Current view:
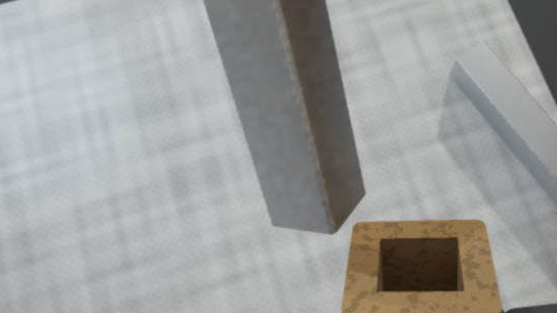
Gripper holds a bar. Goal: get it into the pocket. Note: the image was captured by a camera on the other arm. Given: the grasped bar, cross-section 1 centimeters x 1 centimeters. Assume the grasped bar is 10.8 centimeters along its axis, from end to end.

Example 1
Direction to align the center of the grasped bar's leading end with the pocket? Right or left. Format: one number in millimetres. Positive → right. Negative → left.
13
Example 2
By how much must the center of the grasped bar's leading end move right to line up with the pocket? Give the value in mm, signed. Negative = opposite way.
13
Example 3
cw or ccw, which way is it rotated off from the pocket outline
cw
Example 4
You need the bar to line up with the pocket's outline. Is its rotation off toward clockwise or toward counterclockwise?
It's off toward clockwise.
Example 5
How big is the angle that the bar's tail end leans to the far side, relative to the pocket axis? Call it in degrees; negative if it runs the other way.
1
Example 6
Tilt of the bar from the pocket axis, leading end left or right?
Right
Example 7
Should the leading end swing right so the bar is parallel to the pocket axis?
No
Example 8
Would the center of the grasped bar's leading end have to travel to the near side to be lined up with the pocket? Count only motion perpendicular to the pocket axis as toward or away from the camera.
Yes
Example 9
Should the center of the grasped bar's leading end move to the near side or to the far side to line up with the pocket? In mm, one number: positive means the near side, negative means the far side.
1
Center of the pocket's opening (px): [419, 263]
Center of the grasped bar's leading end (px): [319, 208]
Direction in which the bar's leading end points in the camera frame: [0.17, 0.87, 0.46]
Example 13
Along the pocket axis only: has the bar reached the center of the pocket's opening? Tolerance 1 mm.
No
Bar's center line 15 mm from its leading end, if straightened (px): [306, 107]
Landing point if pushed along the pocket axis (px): [327, 264]
